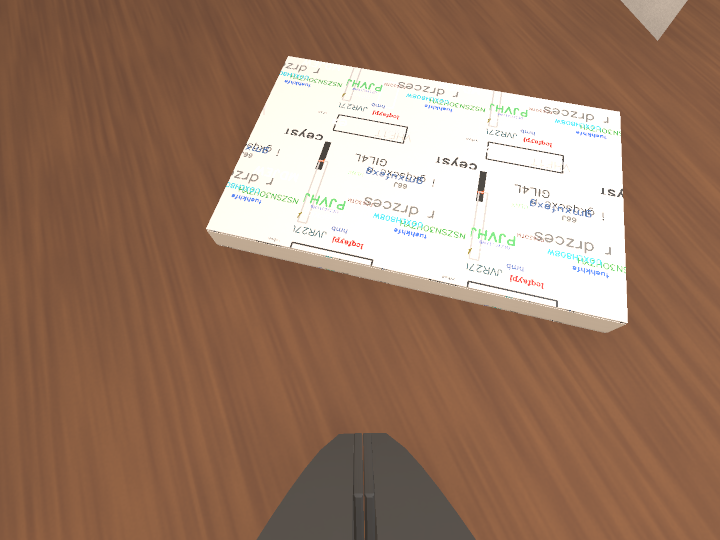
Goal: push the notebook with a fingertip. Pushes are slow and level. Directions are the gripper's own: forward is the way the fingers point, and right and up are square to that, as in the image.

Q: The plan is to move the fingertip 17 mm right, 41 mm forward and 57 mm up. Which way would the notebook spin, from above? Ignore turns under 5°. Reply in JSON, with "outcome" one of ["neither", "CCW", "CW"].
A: {"outcome": "neither"}
